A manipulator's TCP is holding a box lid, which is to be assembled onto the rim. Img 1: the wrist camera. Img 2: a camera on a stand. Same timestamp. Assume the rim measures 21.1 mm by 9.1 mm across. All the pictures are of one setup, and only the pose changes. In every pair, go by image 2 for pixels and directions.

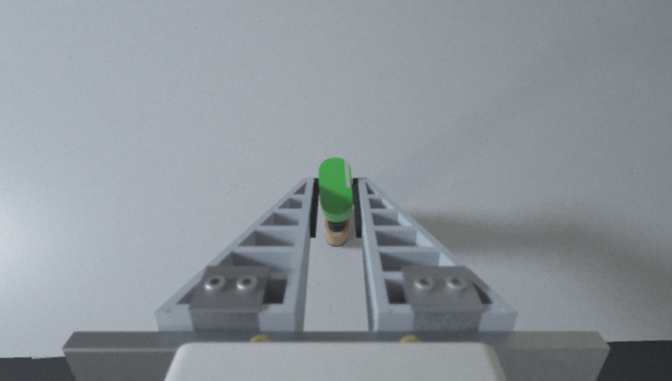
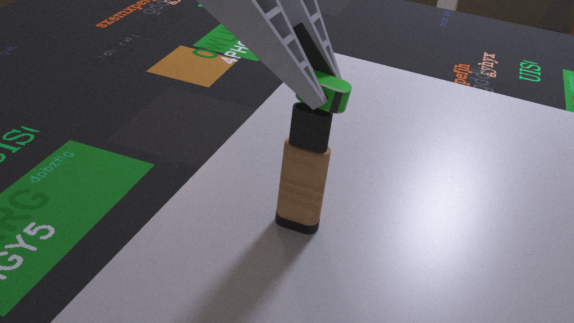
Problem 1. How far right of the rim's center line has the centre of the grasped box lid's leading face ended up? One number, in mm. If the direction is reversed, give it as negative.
3

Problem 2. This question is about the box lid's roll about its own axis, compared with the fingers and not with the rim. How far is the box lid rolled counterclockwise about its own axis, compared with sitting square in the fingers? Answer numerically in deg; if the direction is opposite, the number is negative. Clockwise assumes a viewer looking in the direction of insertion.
4

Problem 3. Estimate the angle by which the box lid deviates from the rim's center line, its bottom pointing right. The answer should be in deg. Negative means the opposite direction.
-6

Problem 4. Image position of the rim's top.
(312, 109)

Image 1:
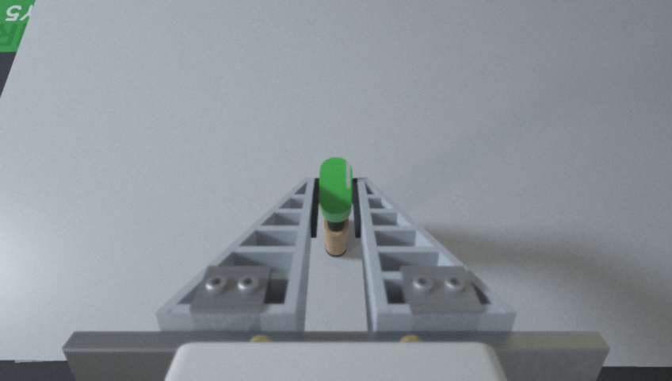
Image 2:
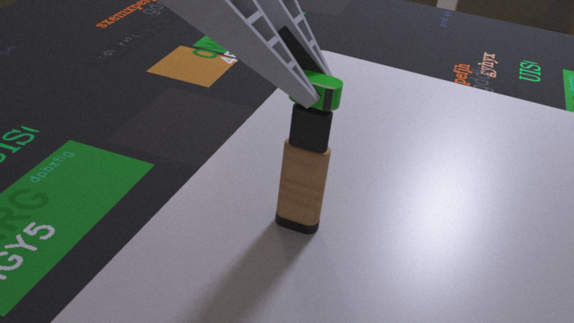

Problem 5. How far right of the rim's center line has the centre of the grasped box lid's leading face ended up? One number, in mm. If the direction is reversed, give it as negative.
0

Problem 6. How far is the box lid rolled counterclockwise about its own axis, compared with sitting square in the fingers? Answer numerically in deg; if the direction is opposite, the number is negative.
0

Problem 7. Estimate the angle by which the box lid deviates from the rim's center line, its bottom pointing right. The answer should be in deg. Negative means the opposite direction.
0

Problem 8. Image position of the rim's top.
(312, 109)

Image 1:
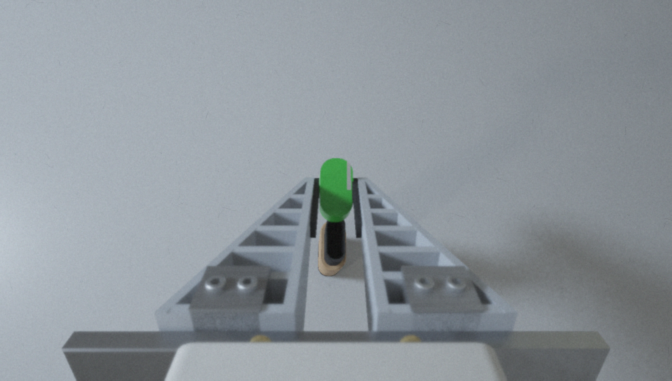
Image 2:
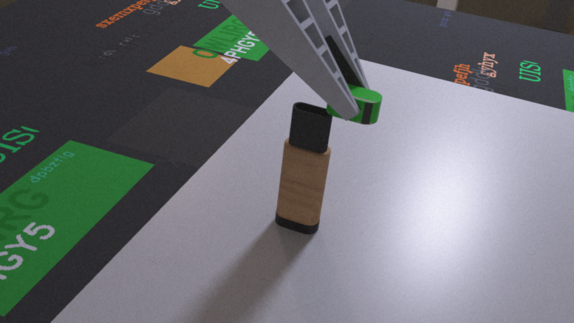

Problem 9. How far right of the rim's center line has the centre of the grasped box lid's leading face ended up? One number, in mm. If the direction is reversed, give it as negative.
20

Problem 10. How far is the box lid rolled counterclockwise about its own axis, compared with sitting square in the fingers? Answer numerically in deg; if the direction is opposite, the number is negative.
0

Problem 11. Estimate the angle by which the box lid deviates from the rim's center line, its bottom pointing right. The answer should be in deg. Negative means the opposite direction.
0

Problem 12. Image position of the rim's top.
(312, 109)

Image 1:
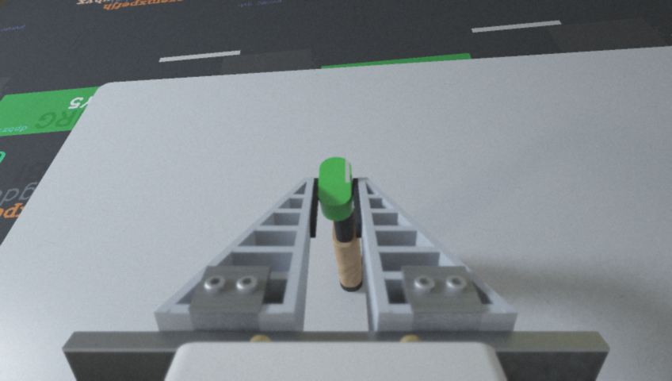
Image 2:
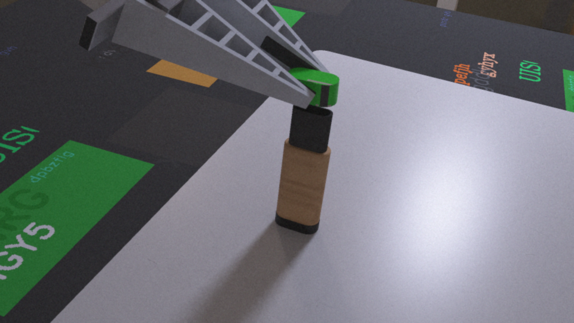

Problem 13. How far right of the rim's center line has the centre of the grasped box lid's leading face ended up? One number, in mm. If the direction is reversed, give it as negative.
-2

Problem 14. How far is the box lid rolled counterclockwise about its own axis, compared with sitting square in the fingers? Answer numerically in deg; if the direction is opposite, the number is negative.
-1

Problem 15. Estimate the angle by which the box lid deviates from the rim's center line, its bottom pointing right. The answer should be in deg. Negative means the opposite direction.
3

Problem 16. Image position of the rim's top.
(312, 109)

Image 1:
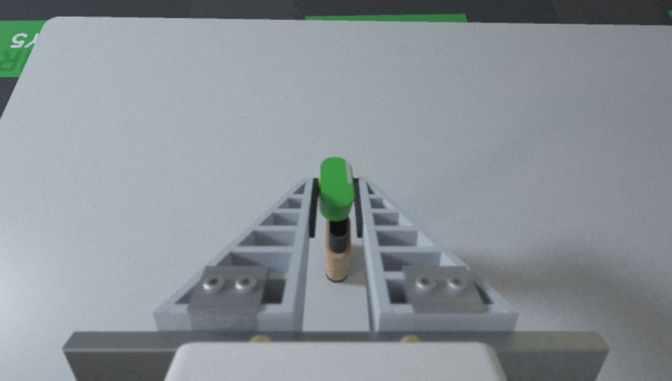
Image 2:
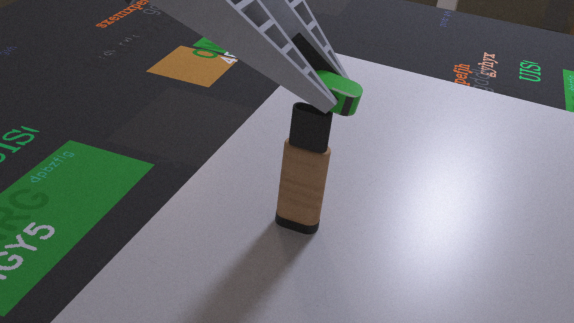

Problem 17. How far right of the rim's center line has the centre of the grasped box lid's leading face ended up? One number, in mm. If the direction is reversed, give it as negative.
9

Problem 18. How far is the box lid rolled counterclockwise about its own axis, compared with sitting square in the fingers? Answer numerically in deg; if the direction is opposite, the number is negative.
4

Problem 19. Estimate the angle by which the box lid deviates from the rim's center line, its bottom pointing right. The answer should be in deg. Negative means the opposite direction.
-7

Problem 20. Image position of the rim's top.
(312, 109)

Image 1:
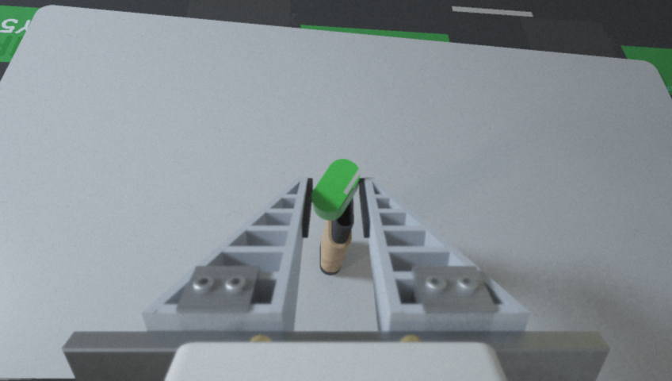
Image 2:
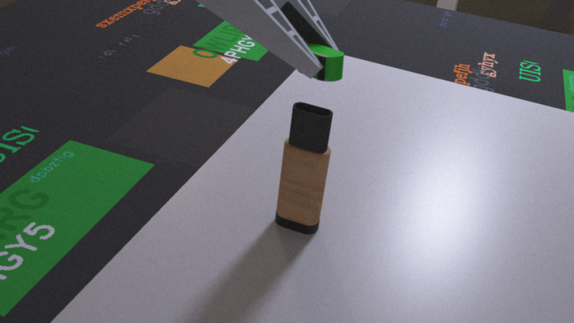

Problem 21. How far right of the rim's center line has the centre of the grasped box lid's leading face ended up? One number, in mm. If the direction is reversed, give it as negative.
1

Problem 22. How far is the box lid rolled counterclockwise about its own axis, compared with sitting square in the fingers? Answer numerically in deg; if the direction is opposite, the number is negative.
-31

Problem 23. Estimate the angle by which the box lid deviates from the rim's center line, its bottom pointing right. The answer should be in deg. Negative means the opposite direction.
5

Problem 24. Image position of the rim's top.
(312, 109)
